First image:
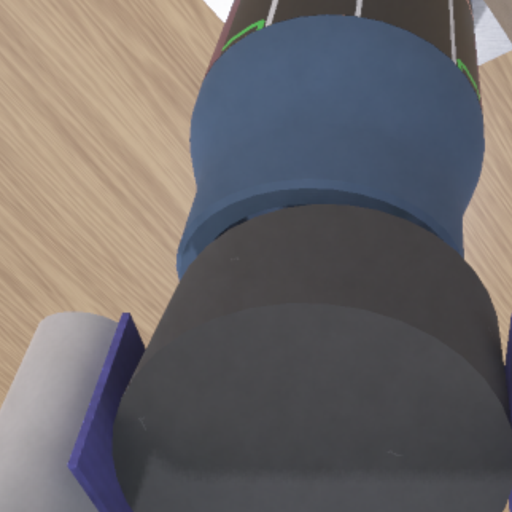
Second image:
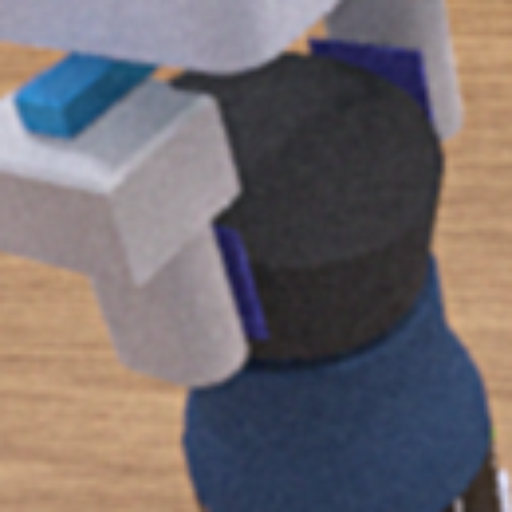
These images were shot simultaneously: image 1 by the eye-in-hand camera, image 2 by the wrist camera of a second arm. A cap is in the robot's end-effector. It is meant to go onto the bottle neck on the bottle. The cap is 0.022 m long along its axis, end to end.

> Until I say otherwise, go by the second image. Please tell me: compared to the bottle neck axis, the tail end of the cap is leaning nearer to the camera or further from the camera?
nearer

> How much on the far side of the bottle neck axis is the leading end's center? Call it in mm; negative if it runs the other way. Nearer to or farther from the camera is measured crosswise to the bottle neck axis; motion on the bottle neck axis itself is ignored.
-1.8

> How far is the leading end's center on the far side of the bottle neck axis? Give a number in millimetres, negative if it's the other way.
-1.8

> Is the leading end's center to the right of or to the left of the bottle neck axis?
left

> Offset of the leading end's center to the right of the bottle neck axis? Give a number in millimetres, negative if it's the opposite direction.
-2.8

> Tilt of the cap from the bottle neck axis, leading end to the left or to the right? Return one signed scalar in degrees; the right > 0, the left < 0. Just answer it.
-11.9

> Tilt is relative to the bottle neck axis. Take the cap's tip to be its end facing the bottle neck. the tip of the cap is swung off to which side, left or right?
left
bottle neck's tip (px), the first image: (321, 284)
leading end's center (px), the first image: (334, 346)
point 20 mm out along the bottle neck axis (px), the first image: (307, 398)
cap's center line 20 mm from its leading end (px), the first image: (317, 453)
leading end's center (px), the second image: (277, 245)
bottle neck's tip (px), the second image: (302, 285)
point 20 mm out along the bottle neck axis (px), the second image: (282, 194)
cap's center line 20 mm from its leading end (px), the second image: (282, 159)
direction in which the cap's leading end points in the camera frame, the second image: [-0.02, 0.67, 0.74]
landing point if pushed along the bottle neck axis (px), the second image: (289, 294)
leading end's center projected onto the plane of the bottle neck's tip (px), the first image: (340, 287)
